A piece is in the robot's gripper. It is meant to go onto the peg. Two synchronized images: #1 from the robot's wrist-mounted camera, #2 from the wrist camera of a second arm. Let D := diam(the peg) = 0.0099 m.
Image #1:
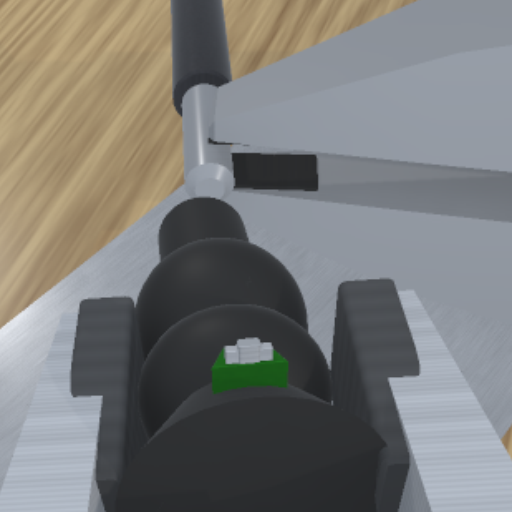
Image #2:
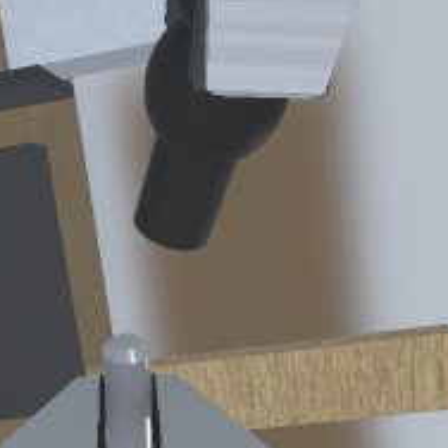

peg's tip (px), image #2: [126, 341]
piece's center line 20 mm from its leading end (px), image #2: [204, 124]
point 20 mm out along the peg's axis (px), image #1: [215, 261]
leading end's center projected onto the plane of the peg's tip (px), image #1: [197, 153]
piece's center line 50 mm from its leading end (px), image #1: [245, 451]
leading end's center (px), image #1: [201, 237]
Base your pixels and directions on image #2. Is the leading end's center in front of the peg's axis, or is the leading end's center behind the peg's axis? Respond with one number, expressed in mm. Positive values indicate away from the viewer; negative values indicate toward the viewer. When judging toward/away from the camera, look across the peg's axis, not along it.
2.7
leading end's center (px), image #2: [170, 229]
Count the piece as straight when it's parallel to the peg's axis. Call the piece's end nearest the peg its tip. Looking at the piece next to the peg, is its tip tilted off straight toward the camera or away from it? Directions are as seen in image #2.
Its tip is tilted off away from the camera.
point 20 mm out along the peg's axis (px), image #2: [124, 251]
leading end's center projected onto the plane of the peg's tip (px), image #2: [168, 333]
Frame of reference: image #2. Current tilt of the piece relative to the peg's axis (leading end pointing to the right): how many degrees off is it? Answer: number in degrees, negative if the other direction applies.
-15
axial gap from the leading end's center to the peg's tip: 23.0 mm
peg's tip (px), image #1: [209, 190]
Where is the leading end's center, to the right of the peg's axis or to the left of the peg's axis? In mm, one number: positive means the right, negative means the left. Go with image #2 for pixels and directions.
8.5
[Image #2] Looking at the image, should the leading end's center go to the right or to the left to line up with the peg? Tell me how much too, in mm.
left, 8.5 mm
